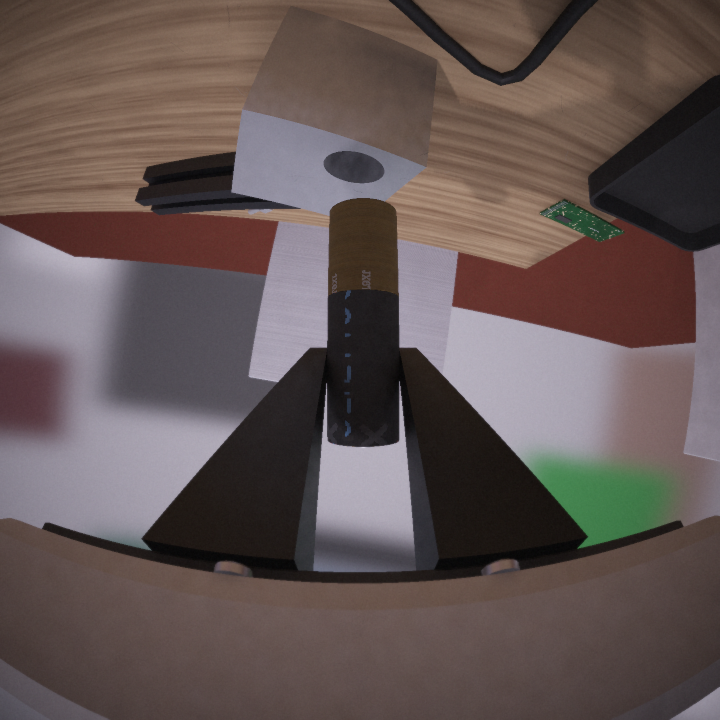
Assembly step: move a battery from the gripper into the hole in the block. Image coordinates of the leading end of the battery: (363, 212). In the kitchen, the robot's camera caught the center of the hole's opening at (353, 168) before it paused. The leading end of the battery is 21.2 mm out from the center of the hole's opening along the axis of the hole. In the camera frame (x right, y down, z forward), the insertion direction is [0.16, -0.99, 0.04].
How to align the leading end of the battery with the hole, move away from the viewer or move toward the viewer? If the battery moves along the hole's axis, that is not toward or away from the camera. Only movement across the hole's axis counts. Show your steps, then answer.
Tip at (363, 212), hole at (353, 168)
Gap along the axis ≈ 21.2 mm
Pushed straight in, it lands at (372, 158)
Its miss has a component of 13.2 px toward the viewer
Scale that way ≈ 1.49 px/mm
Offset = 13.2 / 1.49 = 8.9 mm
So: away

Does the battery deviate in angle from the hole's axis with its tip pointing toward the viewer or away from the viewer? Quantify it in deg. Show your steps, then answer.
If it were straight, the battery would be seen about 65° from end-on
It's seen about 64° from end-on
Its rear end leans 65 - 64 = 1° toward the viewer, so its tip points away from the viewer
So: away, 1°
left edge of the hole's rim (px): (323, 163)
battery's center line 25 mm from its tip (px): (363, 288)
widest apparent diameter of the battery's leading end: 67 px
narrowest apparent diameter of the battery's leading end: 29 px
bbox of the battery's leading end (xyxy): [329, 197, 396, 225]
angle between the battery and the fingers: 51°
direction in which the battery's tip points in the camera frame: [0.00, -1.00, 0.05]
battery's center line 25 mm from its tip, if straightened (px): (349, 287)
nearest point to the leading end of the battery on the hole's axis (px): (343, 220)
